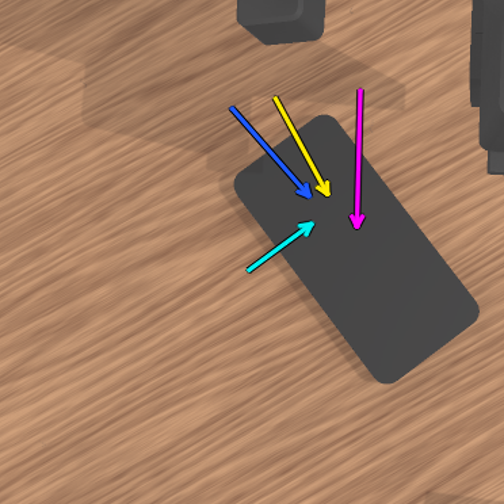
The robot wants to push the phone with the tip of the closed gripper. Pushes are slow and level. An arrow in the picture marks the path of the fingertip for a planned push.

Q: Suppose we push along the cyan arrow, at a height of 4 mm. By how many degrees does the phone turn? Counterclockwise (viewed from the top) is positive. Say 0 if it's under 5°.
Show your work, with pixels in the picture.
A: The push goes from [248, 270] to [311, 223].
In the picture, it goes mostly right.
The center of mass is at [355, 248].
The push's line passes above the center of mass.
Pushing right, above the center of mass, turns it clockwise.
Answer: -19
